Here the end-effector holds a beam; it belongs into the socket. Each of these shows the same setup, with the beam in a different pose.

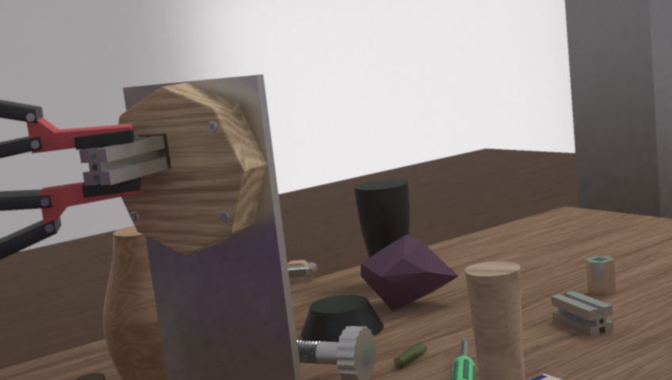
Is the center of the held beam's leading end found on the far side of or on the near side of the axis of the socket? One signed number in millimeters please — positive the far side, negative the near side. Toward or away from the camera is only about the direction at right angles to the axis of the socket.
0
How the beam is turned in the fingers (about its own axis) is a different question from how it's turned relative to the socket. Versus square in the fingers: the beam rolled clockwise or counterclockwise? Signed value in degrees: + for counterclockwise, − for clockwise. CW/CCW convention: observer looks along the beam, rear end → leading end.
0
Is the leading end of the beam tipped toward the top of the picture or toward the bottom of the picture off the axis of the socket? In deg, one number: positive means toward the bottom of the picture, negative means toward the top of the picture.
0
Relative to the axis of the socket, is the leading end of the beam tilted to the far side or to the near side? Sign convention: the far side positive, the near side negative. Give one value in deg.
0
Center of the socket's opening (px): [155, 152]
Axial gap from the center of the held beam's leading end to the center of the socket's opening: 2 mm

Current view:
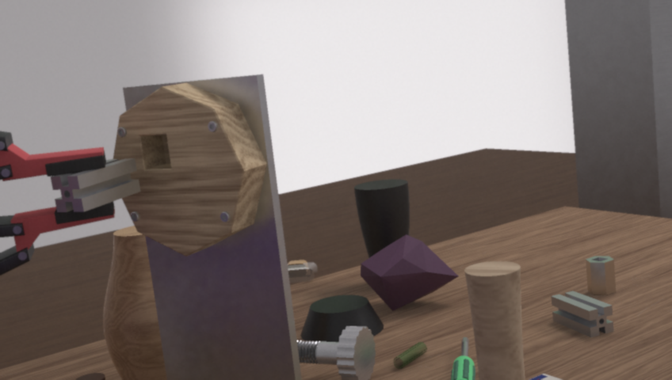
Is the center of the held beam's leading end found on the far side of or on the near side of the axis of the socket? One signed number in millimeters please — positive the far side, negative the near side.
14
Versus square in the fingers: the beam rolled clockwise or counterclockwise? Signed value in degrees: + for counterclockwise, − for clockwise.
0
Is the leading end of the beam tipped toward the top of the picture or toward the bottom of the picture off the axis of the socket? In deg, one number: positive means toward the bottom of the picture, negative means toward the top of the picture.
-2
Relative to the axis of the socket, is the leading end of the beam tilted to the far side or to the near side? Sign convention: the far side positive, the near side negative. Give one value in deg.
1
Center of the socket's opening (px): [155, 152]
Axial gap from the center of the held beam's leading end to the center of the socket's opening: 15 mm

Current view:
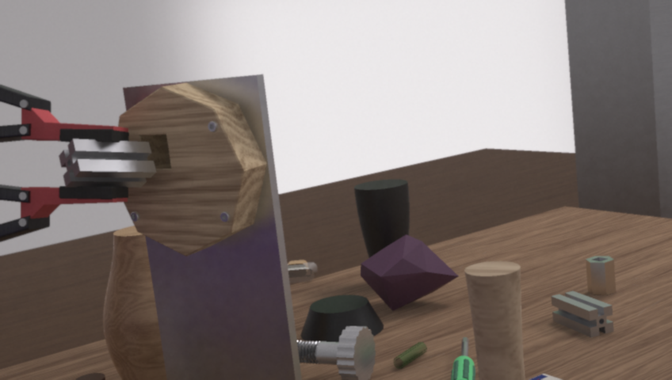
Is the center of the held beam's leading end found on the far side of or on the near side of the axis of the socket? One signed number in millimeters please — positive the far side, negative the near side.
4
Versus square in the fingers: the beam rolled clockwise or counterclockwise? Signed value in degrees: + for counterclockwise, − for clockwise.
27
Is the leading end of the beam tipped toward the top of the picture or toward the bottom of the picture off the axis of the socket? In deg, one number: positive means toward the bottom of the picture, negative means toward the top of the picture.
14
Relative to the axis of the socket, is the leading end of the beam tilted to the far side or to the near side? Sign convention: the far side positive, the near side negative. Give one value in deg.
-16
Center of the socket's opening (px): [155, 152]
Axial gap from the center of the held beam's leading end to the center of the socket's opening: 7 mm

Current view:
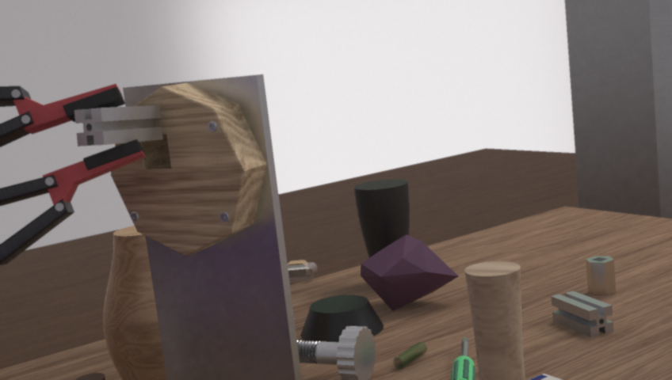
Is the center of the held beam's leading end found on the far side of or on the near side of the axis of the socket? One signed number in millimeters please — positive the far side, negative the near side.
-3
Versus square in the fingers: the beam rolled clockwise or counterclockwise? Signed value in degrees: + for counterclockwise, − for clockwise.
-17
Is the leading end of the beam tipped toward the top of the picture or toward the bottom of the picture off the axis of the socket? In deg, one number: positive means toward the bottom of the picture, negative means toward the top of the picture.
5
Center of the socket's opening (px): [155, 152]
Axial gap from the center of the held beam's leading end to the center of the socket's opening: 3 mm

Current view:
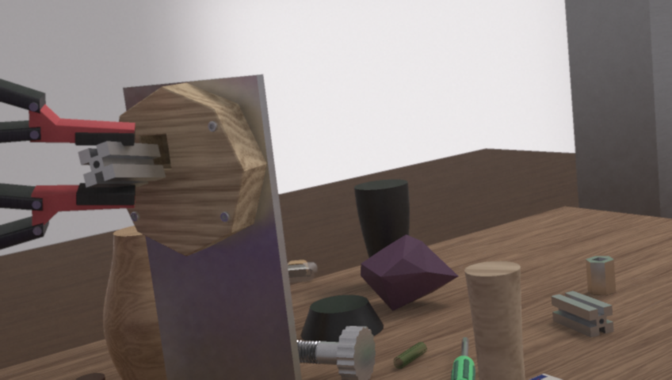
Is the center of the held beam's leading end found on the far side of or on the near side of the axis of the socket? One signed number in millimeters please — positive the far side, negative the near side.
-1
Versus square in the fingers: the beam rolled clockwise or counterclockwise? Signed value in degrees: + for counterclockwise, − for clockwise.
24
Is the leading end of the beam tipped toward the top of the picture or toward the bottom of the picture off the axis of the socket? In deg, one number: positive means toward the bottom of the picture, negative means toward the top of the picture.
9
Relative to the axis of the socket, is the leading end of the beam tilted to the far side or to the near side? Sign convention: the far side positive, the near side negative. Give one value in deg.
9
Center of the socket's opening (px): [155, 152]
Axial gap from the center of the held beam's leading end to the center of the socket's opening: 10 mm

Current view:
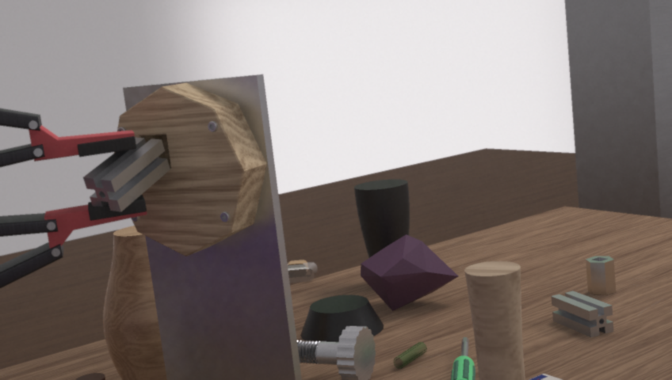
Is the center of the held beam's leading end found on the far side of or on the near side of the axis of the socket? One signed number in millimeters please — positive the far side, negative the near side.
-2
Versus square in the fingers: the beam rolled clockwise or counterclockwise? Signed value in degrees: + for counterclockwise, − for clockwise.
-8
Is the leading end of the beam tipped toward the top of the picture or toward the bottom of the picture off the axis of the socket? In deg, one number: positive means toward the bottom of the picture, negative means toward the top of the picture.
-19
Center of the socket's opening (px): [155, 152]
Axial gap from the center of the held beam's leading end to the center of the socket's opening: 5 mm

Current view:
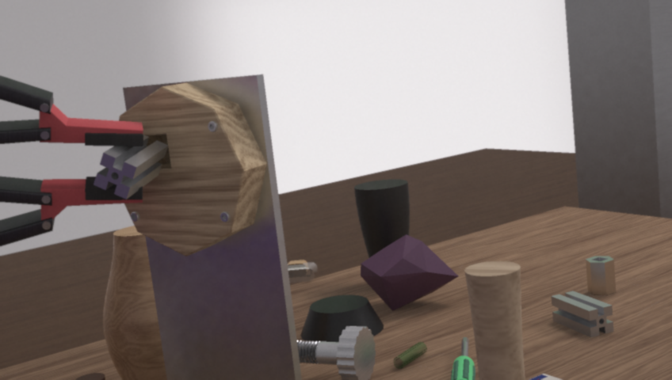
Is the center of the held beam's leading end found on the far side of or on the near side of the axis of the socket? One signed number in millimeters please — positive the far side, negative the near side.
2
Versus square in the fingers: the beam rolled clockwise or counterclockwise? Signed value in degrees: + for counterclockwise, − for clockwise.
-18
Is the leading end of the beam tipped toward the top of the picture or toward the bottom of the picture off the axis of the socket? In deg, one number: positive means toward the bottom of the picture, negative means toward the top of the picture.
-9
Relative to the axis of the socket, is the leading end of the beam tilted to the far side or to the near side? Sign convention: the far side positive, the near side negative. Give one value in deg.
17
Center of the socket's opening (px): [155, 152]
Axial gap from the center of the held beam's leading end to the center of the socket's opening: 4 mm

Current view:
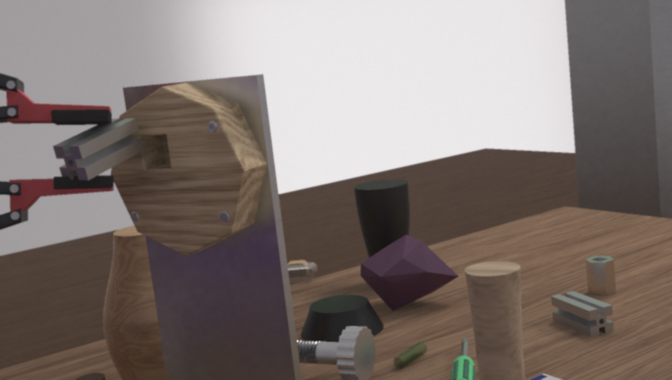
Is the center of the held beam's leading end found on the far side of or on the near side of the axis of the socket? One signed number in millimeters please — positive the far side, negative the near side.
12
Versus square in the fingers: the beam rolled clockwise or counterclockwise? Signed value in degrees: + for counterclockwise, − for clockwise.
-3
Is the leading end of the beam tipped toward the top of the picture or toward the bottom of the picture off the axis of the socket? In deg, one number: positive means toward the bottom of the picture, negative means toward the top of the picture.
-11
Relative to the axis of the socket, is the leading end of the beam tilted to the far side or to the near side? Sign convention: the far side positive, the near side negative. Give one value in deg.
-2
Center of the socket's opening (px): [155, 152]
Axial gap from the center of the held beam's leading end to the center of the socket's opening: 6 mm
